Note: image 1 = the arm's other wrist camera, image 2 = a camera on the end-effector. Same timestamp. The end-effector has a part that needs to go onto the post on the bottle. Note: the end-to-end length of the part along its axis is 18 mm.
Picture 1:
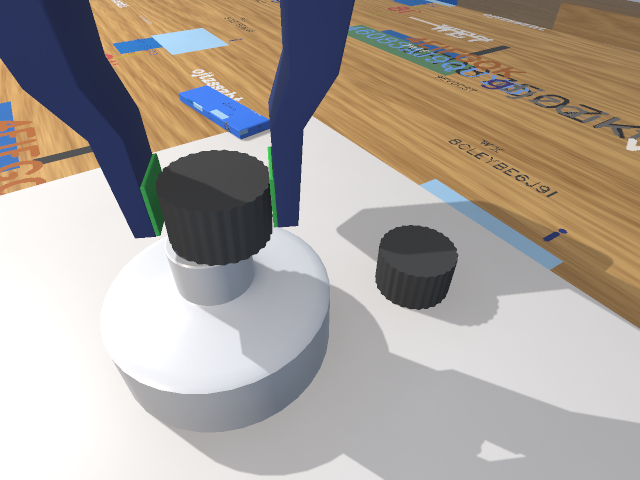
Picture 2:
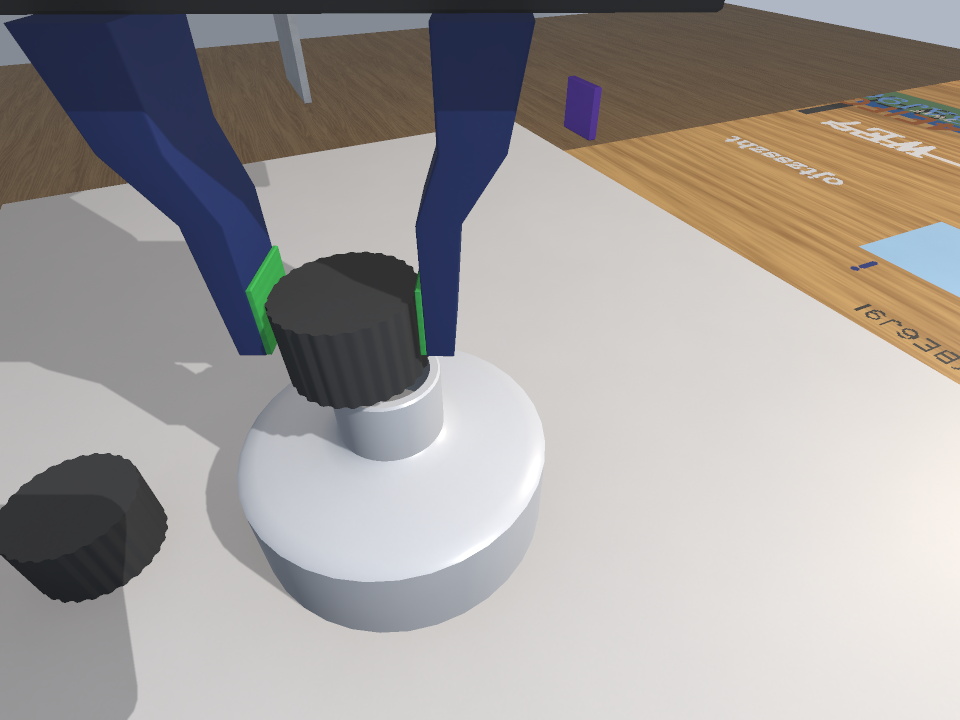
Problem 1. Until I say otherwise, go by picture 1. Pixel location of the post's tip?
(207, 238)

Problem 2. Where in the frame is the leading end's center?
(221, 229)

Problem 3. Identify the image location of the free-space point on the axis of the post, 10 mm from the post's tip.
(201, 211)

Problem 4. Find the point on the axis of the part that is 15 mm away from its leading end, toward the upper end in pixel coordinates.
(215, 187)

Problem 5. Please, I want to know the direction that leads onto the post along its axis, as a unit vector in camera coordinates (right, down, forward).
[0.00, 0.76, 0.65]

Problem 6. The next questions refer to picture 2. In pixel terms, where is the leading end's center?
(360, 360)

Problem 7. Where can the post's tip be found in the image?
(383, 369)

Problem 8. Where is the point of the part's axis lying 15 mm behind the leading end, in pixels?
(346, 302)

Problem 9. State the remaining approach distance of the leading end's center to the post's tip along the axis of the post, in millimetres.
3 mm

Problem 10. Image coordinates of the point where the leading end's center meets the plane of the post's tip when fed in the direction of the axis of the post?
(362, 369)

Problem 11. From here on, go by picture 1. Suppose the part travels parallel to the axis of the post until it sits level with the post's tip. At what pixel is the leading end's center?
(223, 236)

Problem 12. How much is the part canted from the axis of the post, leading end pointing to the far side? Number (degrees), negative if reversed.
1

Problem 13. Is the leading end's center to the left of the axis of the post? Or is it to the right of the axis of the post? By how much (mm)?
Right, 5 mm

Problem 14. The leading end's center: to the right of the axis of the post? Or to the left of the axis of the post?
Right

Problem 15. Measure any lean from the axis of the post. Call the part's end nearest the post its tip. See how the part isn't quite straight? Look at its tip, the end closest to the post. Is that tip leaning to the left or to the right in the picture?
Left

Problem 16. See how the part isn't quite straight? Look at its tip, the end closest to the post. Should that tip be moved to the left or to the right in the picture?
Right

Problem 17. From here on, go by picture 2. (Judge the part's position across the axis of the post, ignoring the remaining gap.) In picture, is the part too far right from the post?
No
